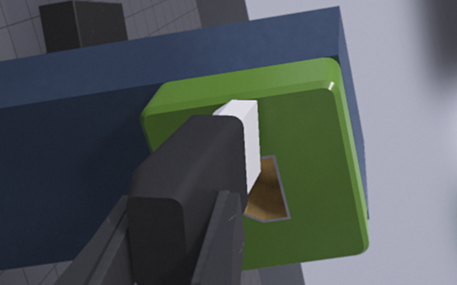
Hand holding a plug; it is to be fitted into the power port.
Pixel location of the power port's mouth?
(260, 190)
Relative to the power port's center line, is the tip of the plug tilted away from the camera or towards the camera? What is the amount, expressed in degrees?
away, 6°
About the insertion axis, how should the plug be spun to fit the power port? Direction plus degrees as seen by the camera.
CCW 9°
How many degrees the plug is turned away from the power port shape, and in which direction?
9° clockwise
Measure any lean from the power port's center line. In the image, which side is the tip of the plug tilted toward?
Right
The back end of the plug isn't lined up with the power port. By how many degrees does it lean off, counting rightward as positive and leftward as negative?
-8°
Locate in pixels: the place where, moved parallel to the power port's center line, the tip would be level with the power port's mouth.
(241, 126)
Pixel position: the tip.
(238, 135)
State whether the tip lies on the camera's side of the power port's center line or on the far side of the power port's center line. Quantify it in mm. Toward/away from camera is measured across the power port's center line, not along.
camera's side, 18.3 mm
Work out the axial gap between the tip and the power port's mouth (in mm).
4.6 mm
